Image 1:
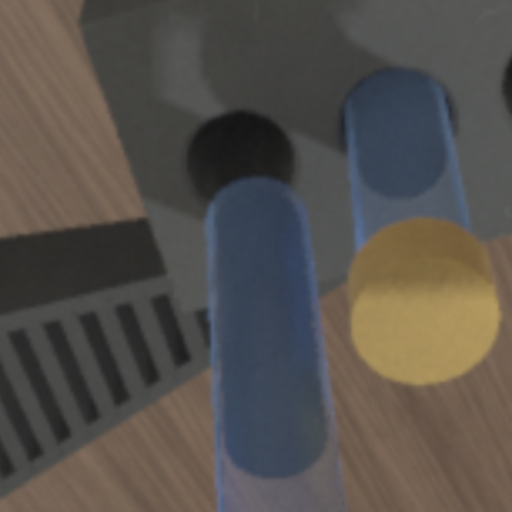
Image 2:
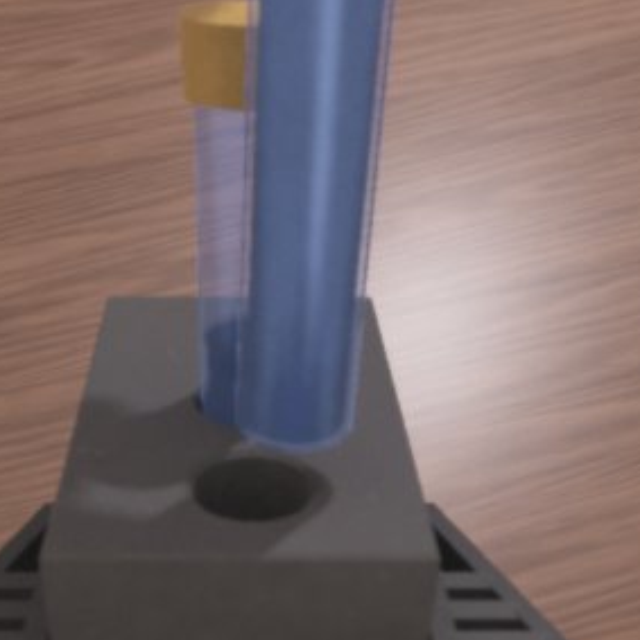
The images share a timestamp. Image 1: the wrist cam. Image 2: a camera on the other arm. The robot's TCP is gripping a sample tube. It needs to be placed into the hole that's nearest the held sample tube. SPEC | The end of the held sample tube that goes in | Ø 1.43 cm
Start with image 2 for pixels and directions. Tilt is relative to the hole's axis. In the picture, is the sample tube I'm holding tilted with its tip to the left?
Yes
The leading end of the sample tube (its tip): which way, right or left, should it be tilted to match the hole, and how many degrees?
Right, 2°
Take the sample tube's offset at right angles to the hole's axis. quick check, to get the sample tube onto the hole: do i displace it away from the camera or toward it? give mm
toward the camera, 1.2 mm
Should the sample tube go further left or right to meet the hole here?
left
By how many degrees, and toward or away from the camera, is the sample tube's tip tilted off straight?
2 degrees, toward the camera.
